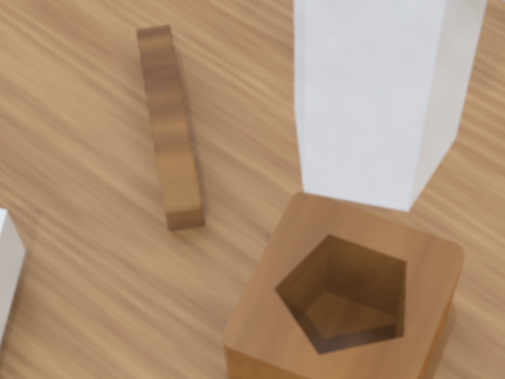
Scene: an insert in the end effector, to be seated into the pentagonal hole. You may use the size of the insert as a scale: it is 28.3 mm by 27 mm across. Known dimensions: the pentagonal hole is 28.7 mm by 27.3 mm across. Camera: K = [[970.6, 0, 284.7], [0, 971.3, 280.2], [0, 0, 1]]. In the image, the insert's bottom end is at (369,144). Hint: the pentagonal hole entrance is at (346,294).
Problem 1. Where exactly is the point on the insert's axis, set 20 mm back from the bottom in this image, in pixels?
(377,64)
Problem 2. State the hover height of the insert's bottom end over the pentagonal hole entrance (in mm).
43.1 mm
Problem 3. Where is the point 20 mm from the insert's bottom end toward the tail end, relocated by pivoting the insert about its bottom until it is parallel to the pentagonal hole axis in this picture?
(377,64)
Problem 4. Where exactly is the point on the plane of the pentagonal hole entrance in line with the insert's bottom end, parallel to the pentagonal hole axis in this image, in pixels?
(356,270)
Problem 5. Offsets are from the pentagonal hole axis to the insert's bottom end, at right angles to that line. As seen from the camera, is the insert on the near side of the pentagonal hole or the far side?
far
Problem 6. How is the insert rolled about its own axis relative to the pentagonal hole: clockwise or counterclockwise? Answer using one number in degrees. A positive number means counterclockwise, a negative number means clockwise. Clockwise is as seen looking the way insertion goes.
-26
